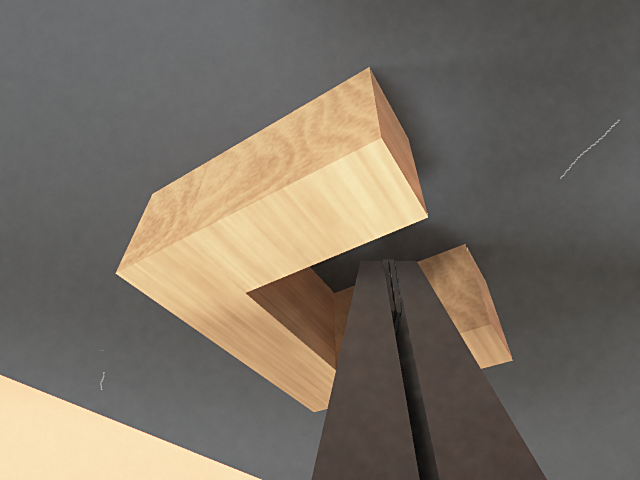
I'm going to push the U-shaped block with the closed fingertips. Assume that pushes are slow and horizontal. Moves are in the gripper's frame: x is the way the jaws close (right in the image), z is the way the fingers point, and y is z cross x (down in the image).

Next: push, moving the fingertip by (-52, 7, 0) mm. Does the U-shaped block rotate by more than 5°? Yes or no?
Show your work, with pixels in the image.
The push goes from (385, 276) to (179, 293).
In the image, it goes mostly left.
The center of mass is at (318, 285). Projected to the push's height, it's at (318, 303).
The push's line passes above the center of mass.
Pushing left, above the center of mass, turns it counterclockwise.
Answer: Yes
